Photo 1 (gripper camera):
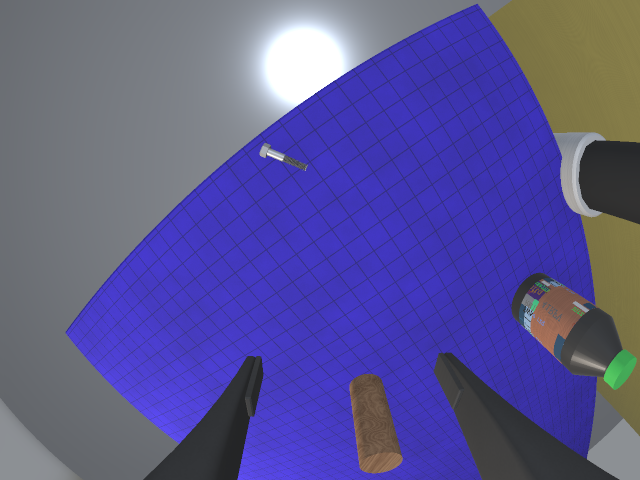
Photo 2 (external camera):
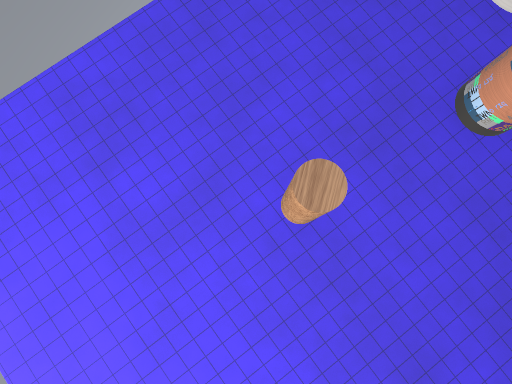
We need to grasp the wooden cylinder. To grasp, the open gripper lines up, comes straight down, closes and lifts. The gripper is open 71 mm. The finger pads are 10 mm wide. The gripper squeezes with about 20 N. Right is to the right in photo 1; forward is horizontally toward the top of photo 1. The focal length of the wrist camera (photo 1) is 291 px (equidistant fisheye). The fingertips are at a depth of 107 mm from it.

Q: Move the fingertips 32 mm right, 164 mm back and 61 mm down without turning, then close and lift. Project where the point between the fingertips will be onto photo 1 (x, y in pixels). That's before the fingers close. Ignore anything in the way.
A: [369, 453]

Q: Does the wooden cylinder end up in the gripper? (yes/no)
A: no
